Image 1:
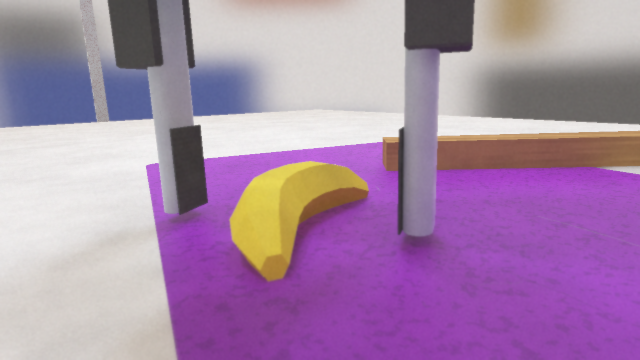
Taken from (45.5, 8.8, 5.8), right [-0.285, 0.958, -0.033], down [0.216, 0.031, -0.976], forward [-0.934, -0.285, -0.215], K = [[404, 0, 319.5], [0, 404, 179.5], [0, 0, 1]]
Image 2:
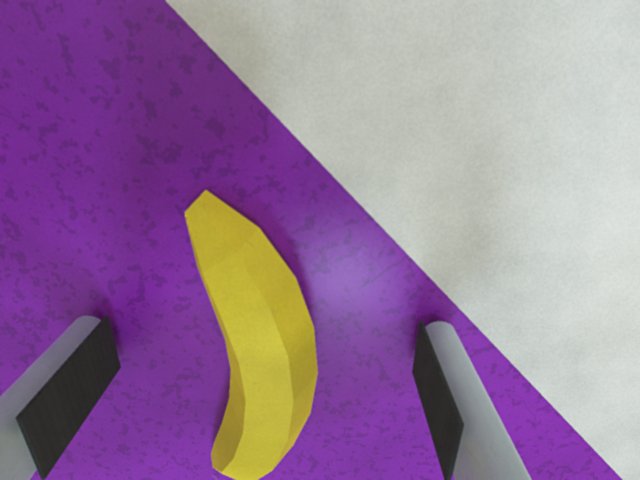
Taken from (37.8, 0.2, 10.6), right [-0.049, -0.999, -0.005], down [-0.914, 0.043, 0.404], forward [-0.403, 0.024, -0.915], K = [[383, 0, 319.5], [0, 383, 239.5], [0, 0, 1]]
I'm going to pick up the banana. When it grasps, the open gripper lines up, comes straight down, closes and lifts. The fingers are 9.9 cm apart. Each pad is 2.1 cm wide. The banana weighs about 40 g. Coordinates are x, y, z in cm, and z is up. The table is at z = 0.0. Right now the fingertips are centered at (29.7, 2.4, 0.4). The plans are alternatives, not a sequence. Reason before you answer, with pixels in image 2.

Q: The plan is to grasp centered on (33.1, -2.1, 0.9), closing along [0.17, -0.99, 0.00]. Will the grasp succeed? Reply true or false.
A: Open fingertips: (241, 282) and (596, 214)
Their height above the table: 0.9 cm
Way in: a finger hits the banana at (242, 341).
Answer: false

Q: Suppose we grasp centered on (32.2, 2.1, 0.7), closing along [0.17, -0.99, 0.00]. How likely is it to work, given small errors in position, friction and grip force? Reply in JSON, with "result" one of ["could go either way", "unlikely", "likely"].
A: Open fingertips: (113, 310) and (434, 249)
Their height above the table: 0.7 cm
Way in: clear.
The fingers overlap it by 1.7 cm from their tips.
Width at the pads: 2.6 cm
Once gripped, the pads press on it head-on.
Weight: about 40 g
Center of mass: (258, 368), 2.8 cm horizontally from the middle of where it's gripped
The pads can hold that.
Answer: {"result": "likely"}

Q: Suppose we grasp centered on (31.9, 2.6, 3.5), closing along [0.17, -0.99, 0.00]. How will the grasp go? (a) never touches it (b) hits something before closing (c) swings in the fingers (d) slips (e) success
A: Open fingertips: (38, 389) and (445, 318)
Their height above the table: 3.5 cm
Way in: clear.
Between the pads: nothing. They close 1.2 cm short of it.
Answer: a
